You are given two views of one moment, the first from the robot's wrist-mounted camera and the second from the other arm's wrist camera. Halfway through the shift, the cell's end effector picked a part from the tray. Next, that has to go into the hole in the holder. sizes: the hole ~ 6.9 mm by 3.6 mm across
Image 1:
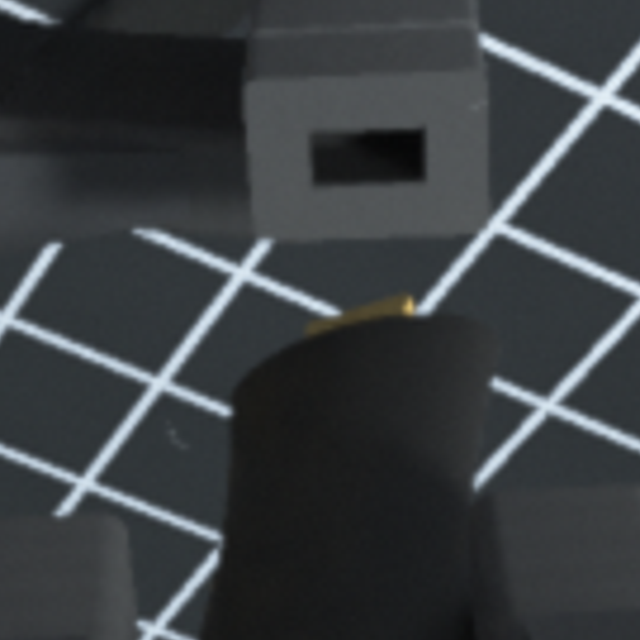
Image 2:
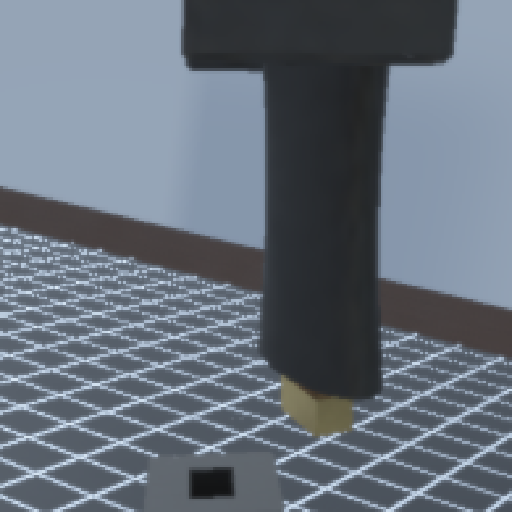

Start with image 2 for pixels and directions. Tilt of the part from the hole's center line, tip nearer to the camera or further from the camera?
Further

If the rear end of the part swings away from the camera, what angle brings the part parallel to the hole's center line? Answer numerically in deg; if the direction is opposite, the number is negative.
5

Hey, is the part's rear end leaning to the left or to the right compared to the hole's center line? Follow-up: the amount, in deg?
Right, 1°

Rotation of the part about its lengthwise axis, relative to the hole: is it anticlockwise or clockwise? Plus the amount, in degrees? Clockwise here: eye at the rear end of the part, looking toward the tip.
Anticlockwise, 21°

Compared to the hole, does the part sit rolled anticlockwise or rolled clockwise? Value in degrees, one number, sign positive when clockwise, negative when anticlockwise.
-21
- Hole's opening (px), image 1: [367, 158]
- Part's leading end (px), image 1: [367, 328]
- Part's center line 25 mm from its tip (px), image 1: [334, 602]
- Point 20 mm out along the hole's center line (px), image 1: [373, 337]
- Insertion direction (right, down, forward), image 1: [0.10, -0.47, 0.88]
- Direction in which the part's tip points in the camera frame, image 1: [0.18, -0.49, 0.85]
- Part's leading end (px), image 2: [316, 420]
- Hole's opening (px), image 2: [212, 482]
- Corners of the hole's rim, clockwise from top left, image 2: [191, 469], [231, 467], [234, 496], [191, 498]
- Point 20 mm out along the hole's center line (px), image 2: [202, 253]
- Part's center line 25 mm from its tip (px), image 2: [321, 116]
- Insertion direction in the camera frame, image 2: [0.07, 0.94, 0.34]
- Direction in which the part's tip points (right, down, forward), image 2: [0.06, 0.91, 0.42]
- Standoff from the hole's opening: 5 mm
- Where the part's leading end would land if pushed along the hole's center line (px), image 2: [316, 480]
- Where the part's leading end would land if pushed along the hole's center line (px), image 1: [366, 281]
